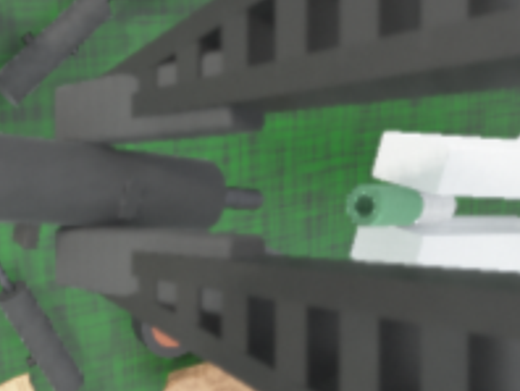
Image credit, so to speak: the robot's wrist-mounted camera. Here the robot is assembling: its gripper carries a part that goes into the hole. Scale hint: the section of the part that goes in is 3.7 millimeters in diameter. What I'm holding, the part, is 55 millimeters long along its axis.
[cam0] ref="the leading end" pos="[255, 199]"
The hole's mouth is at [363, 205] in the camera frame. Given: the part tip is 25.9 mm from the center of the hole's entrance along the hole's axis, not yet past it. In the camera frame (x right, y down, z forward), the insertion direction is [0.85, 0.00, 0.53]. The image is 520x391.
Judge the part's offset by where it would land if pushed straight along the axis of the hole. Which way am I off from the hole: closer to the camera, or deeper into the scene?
Deeper into the scene.
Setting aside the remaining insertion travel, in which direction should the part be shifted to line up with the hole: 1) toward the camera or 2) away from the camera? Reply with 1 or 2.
1
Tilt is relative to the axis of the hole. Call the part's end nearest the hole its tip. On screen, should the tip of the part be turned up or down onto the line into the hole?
up
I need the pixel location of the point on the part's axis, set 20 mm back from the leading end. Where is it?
[159, 191]
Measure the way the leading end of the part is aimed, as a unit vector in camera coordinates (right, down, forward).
[0.85, 0.06, 0.53]
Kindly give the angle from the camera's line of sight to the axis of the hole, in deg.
35
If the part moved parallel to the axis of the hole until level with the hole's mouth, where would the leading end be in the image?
[354, 199]
